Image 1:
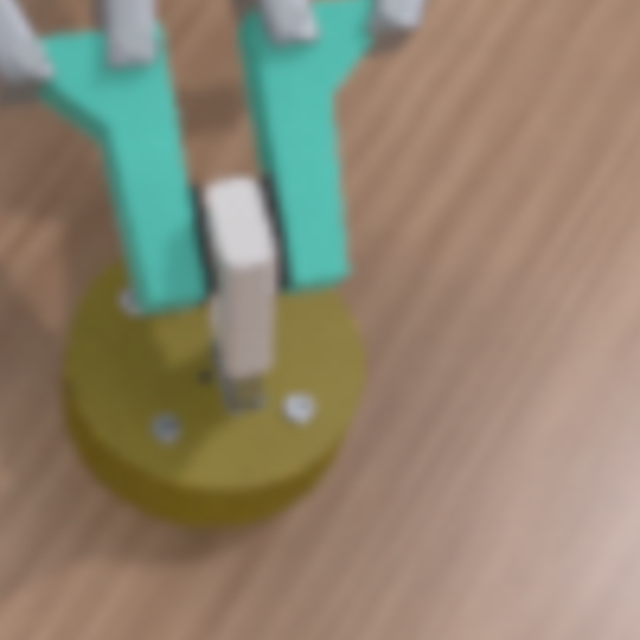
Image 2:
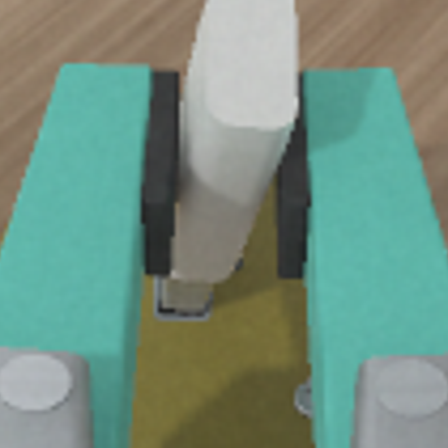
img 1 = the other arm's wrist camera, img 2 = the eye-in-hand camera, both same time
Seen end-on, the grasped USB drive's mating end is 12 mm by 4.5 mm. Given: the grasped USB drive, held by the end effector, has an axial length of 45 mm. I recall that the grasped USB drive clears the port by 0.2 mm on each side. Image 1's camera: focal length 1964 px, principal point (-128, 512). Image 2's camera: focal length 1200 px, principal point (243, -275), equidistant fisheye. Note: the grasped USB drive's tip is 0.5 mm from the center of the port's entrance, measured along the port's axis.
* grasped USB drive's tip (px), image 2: (183, 259)
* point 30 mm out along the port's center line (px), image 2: (175, 140)
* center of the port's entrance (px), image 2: (183, 263)
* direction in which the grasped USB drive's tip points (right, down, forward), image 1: [0.16, 0.40, 0.90]
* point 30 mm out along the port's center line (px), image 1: (267, 269)
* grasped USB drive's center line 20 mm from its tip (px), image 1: (239, 310)
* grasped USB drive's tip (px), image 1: (239, 372)
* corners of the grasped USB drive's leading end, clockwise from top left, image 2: (164, 209), (205, 212), (203, 312), (160, 309)
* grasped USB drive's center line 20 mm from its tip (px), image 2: (209, 183)
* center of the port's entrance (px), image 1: (238, 372)
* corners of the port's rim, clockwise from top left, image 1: (214, 341), (244, 337), (262, 404), (232, 409)
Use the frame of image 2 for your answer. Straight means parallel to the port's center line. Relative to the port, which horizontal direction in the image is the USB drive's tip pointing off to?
Left
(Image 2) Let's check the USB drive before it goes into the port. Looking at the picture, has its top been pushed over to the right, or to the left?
Right
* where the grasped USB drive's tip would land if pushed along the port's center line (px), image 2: (183, 261)
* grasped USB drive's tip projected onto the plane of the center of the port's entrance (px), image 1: (238, 374)
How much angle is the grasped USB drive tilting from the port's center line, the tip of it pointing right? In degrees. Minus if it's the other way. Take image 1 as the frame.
+6.9
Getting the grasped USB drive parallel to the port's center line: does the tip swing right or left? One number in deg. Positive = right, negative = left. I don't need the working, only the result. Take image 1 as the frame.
-6.9
